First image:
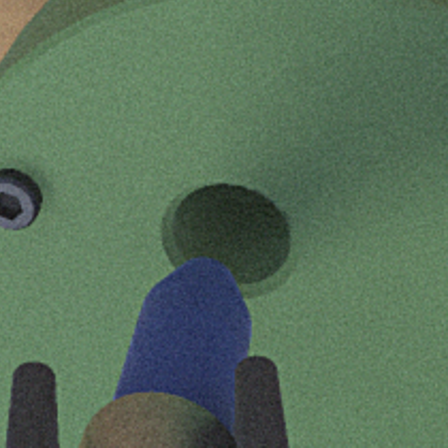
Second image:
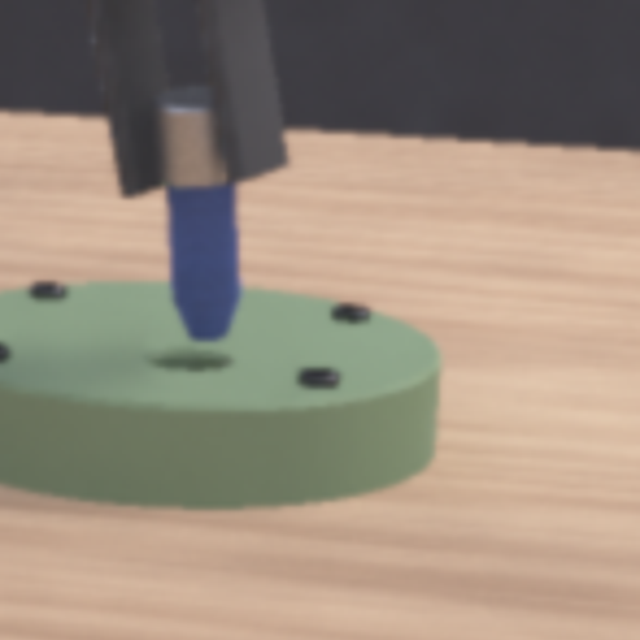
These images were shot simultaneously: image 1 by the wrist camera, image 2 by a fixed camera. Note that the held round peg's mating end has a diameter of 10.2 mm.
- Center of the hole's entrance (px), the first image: (229, 240)
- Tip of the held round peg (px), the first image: (205, 284)
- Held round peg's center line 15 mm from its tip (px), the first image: (180, 385)
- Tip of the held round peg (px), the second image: (208, 335)
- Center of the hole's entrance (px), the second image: (188, 359)
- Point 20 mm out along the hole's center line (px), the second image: (194, 226)
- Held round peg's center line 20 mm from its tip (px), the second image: (201, 205)
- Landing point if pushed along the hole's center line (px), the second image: (207, 357)
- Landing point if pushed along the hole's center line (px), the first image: (211, 261)
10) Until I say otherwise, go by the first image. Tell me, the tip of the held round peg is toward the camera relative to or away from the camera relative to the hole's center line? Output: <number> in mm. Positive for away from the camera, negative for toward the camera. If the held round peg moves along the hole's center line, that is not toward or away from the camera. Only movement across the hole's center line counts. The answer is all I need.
3.0
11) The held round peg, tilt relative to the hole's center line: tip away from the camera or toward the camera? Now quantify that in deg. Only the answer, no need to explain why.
7° away
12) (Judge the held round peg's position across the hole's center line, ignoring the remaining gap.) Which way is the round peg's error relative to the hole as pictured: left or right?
Left
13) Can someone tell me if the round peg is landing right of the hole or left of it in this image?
It's landing left of it.
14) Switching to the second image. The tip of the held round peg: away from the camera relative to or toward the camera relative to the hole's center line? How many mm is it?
1.7 mm away
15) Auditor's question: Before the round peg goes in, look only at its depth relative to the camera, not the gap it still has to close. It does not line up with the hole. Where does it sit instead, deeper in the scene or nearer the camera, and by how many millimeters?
Deeper in the scene, 1.7 mm
